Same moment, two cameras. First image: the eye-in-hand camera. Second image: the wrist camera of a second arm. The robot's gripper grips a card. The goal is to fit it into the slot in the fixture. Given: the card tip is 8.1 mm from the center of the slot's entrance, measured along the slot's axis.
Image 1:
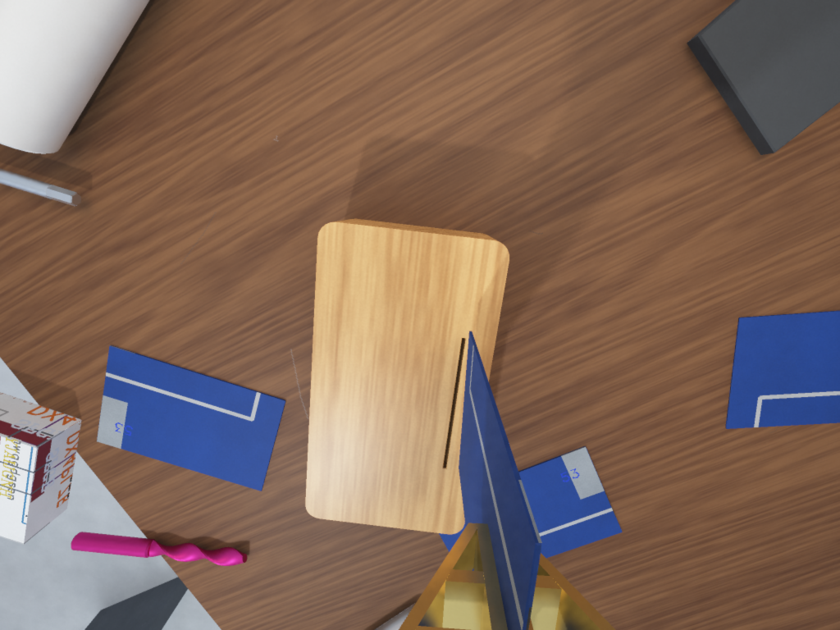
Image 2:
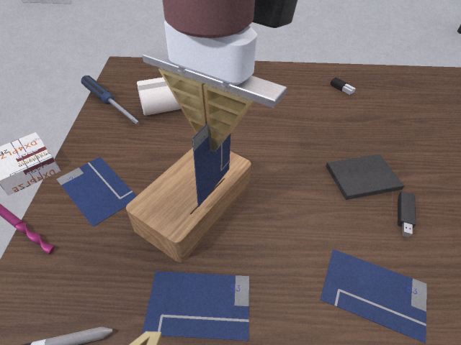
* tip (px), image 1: (464, 402)
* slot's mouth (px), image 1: (453, 406)
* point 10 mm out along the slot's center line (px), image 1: (455, 419)
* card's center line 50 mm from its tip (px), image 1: (484, 508)
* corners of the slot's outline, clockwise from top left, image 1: (461, 340), (465, 341), (446, 466), (443, 465)
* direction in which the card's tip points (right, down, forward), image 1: [0.02, -0.29, 0.96]
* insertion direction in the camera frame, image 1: [0.04, -0.26, 0.97]
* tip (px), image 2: (214, 187)
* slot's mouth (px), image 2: (208, 195)
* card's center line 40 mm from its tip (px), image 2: (214, 158)
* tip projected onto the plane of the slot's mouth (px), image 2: (214, 192)
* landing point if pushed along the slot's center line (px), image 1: (463, 392)

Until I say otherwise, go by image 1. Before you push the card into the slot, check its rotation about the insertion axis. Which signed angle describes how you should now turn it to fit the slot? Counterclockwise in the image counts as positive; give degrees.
-4.2°

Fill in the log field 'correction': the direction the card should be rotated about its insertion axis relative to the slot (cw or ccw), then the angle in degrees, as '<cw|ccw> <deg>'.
cw 4.2

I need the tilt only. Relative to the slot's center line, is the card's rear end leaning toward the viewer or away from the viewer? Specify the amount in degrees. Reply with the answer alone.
away, 1.9°

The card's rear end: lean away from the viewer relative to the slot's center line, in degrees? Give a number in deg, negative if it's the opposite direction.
1.9

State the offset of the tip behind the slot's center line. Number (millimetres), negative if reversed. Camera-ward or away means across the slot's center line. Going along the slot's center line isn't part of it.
-5

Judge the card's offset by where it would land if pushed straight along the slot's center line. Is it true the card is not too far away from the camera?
Yes

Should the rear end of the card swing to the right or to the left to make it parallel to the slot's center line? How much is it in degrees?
left, 1.0°

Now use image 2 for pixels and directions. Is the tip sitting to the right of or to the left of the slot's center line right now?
right

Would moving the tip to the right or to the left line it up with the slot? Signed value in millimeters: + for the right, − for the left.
-6
